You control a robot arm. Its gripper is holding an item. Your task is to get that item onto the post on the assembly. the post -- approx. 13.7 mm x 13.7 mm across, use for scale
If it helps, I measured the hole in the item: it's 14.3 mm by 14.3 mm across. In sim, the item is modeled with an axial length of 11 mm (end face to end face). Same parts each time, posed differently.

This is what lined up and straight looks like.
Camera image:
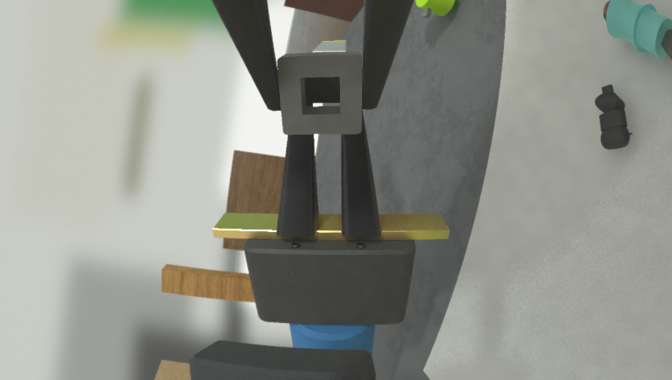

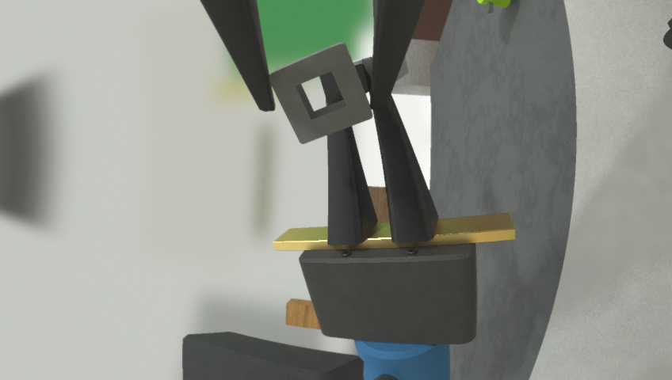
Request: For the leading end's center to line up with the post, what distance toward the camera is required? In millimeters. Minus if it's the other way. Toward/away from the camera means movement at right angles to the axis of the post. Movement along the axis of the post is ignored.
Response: 3.8
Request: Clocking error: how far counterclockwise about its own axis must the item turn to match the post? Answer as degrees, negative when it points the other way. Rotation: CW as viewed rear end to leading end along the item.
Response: -5
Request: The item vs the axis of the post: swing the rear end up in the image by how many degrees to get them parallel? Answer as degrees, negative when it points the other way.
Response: 11
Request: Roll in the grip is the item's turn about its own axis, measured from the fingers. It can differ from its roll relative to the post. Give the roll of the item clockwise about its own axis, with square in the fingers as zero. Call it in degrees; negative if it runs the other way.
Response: -21
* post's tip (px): (338, 86)
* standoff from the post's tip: 6.7 mm

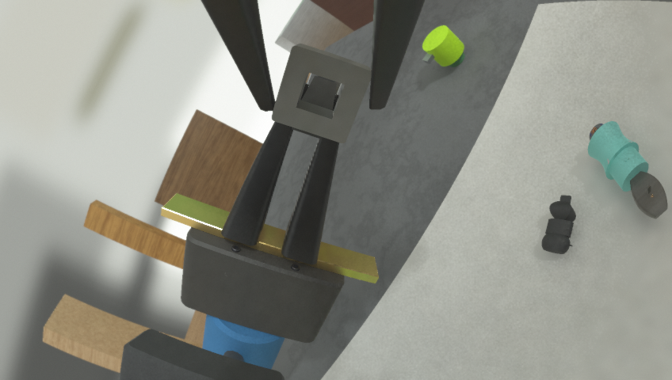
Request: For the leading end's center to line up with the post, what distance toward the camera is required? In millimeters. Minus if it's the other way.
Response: -14.5
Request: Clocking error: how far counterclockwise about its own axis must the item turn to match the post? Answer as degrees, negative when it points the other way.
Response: -1
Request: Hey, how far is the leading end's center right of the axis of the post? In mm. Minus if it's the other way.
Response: 0.1
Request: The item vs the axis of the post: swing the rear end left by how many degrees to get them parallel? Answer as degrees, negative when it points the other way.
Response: -1
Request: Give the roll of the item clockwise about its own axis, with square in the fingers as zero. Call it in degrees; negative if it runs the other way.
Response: 20
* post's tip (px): (311, 120)
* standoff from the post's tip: 1.1 mm

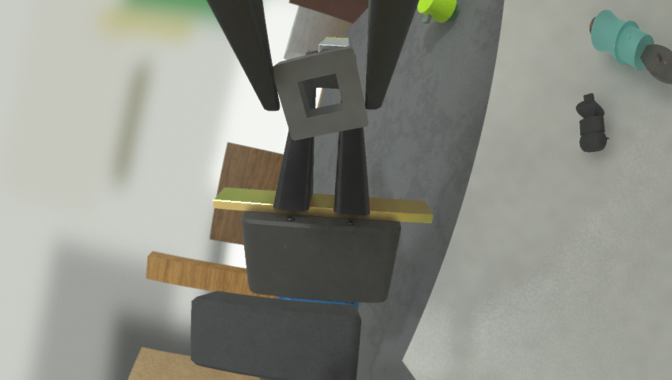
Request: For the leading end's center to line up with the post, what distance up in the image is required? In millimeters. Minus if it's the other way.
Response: 2.5
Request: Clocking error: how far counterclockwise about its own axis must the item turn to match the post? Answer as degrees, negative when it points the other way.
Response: -16
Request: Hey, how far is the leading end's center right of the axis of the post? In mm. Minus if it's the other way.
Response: -0.7
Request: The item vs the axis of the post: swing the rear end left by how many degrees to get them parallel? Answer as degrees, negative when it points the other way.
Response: 0
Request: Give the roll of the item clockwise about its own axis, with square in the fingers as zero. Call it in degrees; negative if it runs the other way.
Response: -11
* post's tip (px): (327, 74)
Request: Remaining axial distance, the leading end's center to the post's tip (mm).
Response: Hard to tell from nearly end-on: probably 13 to 29 mm. A side view would settle it.

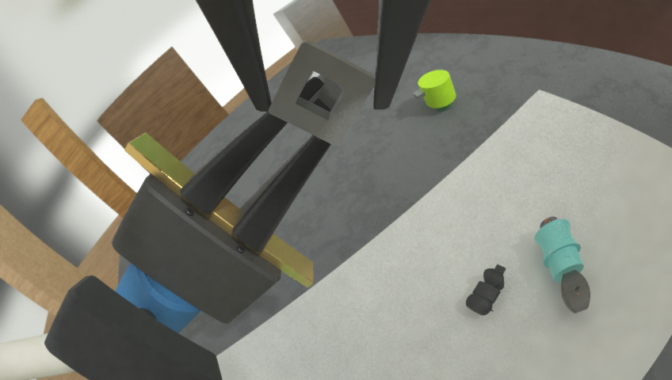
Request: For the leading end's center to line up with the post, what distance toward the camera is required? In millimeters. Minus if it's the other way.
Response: -13.6
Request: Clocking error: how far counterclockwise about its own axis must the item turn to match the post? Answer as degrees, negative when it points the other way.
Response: -16
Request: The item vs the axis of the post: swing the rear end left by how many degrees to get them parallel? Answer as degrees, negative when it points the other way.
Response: 0
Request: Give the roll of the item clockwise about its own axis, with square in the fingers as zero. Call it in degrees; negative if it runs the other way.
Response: 30
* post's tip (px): (318, 120)
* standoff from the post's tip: 0.9 mm

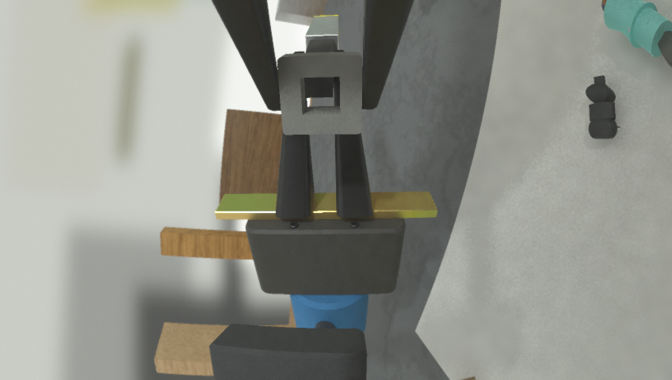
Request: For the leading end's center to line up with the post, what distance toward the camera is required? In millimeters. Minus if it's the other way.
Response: -0.6
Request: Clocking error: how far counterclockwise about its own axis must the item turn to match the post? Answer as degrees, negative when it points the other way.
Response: 0
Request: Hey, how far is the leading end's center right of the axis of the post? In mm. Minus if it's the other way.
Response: 2.8
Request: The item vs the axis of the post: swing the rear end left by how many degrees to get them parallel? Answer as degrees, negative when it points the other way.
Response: -3
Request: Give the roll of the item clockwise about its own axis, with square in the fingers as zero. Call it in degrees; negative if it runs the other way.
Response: 0
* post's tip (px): (316, 83)
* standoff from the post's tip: 7.7 mm

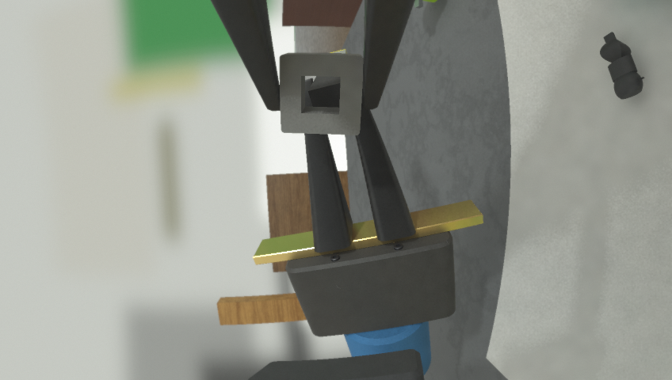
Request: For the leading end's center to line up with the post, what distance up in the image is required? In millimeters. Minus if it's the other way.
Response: -6.3
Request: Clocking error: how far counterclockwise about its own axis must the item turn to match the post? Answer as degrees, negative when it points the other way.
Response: 16
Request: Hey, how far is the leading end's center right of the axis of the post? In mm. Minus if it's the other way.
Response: -1.8
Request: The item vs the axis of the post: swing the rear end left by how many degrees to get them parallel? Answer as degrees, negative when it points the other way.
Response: 0
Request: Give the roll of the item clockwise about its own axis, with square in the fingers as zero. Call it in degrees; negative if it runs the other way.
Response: 3
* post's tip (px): (327, 102)
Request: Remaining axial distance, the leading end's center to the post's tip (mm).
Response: Hard to tell from nearly end-on: probably 0 to 11 mm. A side view would settle it.
